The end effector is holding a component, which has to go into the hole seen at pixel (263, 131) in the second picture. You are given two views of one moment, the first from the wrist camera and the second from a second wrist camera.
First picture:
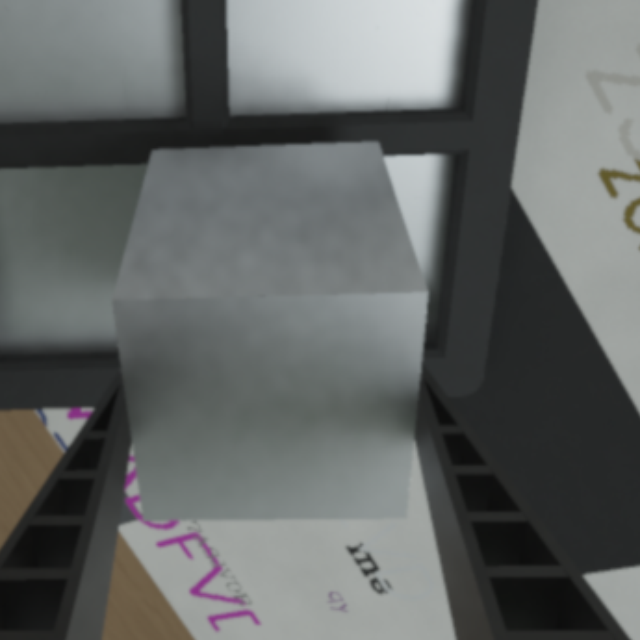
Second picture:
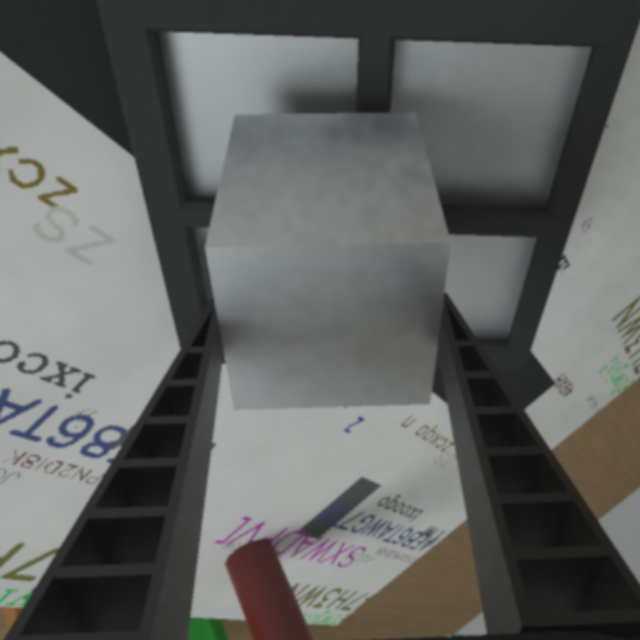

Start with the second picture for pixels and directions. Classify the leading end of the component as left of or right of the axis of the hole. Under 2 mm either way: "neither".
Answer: right
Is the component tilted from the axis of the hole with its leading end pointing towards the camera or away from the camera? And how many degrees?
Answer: away, 4°
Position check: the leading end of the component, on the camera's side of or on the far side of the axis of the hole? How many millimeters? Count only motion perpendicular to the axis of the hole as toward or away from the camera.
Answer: far side, 10.7 mm
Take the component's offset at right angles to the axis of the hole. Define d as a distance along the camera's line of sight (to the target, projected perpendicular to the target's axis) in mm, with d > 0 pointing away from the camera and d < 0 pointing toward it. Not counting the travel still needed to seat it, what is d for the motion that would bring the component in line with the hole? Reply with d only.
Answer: -10.7
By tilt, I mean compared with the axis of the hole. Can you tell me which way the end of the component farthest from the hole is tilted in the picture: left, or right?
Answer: Right
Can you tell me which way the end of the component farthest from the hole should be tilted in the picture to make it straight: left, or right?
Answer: Left
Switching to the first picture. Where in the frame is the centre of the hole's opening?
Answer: x=341, y=264
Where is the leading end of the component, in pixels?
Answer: x=266, y=245
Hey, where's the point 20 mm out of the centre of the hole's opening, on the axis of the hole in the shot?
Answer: x=351, y=294
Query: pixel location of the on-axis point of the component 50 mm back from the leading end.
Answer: x=269, y=348
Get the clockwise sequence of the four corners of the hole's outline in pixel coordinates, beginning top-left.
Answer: x=231, y=163, x=461, y=156, x=439, y=352, x=235, y=358
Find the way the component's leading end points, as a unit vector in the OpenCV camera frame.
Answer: [0.04, -0.54, 0.84]
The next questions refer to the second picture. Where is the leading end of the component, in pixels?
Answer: x=327, y=193
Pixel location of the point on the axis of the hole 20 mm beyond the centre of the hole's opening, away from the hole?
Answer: x=256, y=161
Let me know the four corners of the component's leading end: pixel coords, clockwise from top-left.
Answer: x=234, y=114, x=415, y=112, x=405, y=258, x=252, y=261
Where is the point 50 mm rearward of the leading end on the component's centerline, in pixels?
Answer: x=329, y=278
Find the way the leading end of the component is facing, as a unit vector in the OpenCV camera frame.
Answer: [-0.05, -0.67, 0.74]
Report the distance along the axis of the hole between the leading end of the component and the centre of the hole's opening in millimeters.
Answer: 16.2 mm
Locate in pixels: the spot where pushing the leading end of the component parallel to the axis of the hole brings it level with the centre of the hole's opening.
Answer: x=329, y=168
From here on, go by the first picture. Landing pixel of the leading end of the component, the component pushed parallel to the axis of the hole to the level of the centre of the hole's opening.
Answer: x=263, y=222
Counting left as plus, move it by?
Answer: -19.9 mm
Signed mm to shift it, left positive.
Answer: -19.9 mm
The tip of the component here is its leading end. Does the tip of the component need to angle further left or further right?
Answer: Further left
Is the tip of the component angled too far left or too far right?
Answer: Too far right
